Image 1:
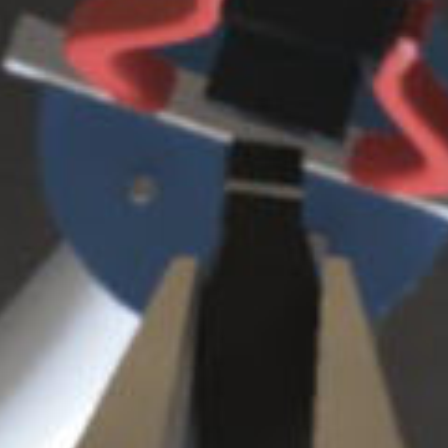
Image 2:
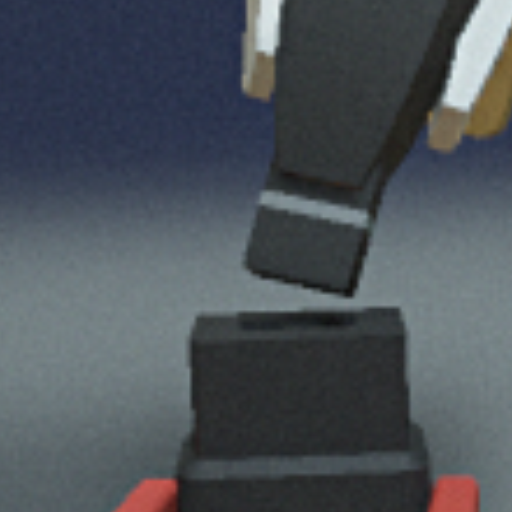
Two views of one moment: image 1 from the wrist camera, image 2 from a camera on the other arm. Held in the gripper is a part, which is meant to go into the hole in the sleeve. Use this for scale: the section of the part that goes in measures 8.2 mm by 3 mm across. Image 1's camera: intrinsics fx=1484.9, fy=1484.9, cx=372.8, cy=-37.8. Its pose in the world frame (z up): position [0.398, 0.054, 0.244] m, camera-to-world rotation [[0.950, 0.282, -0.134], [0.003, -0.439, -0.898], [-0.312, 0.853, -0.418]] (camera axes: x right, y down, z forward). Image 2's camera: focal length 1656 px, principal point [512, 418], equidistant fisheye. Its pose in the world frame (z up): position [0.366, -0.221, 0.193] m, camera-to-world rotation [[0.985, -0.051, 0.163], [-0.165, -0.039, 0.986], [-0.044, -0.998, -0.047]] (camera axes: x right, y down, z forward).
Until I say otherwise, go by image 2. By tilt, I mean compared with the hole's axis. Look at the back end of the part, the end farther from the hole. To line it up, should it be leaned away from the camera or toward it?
Toward it
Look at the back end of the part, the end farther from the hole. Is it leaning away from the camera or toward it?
Away
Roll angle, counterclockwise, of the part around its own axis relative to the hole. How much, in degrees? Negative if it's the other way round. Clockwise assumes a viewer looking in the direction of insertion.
-15.3
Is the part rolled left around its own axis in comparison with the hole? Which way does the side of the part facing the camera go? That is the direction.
Yes
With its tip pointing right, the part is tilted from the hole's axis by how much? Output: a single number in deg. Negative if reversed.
-17.3
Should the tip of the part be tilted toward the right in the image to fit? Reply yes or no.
yes
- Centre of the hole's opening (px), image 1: [273, 125]
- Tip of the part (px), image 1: [264, 148]
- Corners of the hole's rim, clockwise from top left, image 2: [240, 321], [355, 317], [357, 326], [238, 331]
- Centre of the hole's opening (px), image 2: [297, 324]
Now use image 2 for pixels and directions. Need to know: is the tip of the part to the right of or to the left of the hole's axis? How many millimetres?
Right, 0.1 mm
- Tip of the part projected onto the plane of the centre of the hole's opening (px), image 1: [272, 123]
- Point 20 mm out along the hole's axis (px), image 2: [289, 49]
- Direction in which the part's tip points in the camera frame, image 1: [0.00, -0.85, 0.53]
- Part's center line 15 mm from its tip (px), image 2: [351, 94]
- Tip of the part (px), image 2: [298, 283]
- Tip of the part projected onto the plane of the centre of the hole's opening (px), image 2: [299, 319]
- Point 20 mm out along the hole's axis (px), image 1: [213, 303]
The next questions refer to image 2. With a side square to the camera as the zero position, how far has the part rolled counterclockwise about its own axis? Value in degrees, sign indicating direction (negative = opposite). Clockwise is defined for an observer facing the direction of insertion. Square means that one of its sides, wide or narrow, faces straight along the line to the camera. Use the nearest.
-15.8
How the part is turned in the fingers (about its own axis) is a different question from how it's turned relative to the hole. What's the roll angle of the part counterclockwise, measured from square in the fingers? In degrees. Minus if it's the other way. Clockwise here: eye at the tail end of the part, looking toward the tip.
-17.3
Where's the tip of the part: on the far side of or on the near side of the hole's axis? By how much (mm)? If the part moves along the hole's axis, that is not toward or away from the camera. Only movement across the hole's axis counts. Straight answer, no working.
Far side, 1.6 mm
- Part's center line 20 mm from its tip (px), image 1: [257, 328]
